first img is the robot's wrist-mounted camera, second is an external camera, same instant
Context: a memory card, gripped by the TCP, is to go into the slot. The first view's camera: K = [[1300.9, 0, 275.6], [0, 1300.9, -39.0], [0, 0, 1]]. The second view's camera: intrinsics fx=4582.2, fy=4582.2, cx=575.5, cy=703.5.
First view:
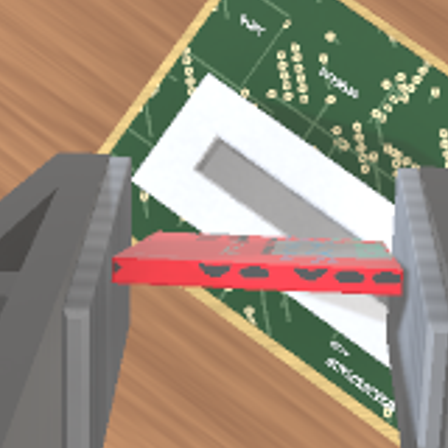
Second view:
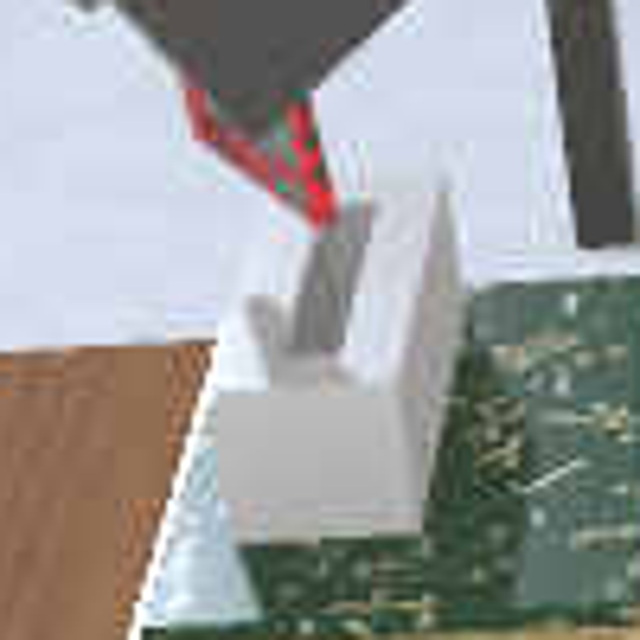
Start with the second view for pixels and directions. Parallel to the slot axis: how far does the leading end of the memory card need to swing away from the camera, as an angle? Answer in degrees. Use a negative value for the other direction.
+1
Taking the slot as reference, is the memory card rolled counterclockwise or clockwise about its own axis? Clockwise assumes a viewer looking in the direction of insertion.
Counterclockwise
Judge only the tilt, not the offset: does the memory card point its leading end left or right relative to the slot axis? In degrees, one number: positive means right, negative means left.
+4
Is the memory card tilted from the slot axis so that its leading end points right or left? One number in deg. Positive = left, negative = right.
-4
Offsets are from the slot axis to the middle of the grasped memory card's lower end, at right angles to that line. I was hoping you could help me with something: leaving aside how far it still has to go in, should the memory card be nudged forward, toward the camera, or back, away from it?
forward
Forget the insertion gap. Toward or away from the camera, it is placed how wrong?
Too far away from the camera
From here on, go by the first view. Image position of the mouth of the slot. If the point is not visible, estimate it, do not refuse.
[301, 220]
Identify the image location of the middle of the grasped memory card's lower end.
[269, 246]
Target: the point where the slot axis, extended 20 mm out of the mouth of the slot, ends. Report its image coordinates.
[308, 219]
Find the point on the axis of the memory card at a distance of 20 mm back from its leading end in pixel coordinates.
[262, 263]
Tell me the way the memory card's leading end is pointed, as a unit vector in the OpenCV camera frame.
[0.03, 0.14, 0.99]
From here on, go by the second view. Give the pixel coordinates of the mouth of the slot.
[331, 276]
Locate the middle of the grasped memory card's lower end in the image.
[266, 179]
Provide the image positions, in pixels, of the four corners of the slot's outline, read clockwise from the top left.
[324, 204], [376, 201], [338, 352], [282, 355]
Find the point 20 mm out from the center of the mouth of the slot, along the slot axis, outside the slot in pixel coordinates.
[296, 51]
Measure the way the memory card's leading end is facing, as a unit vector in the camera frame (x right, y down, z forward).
[0.19, 0.83, 0.52]
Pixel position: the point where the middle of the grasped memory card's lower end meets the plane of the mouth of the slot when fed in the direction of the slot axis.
[281, 271]
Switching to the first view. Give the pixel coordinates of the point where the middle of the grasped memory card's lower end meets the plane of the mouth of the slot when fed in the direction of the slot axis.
[269, 245]
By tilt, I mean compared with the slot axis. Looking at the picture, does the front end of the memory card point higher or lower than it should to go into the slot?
higher
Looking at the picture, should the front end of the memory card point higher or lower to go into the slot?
lower
